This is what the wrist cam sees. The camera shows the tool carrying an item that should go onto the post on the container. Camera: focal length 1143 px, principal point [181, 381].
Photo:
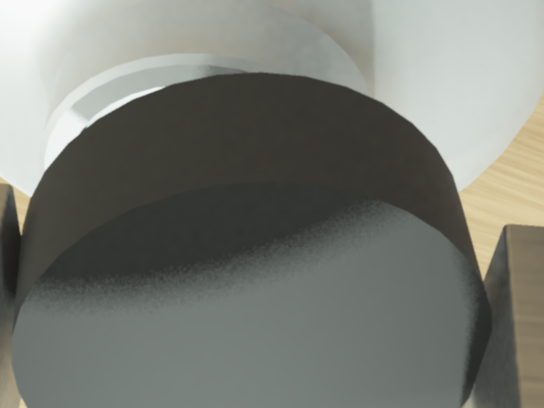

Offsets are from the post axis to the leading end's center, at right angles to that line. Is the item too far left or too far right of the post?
right
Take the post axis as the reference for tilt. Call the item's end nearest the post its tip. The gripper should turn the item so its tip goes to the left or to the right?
So the tip goes to the right.
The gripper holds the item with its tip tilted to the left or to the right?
The tip is tilted to the left.
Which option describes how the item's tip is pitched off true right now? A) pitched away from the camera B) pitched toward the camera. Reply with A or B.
A
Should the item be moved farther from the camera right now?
Yes
